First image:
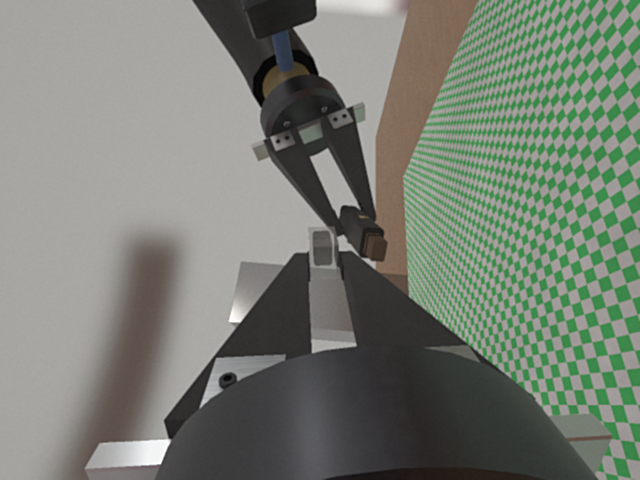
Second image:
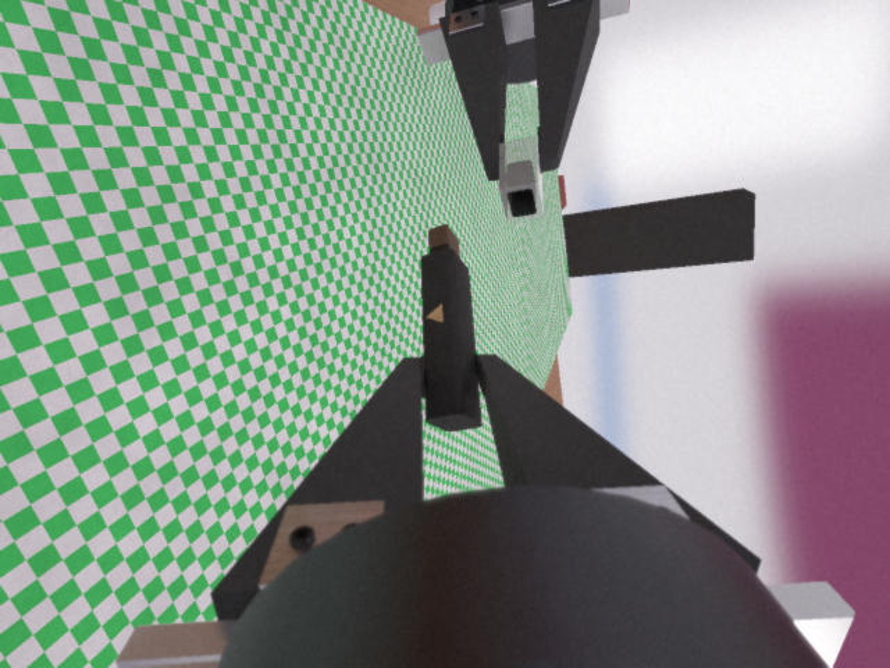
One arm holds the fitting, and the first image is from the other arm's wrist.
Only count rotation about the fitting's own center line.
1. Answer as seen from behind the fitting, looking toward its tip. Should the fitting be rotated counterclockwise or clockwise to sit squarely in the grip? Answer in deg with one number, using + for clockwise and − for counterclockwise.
27
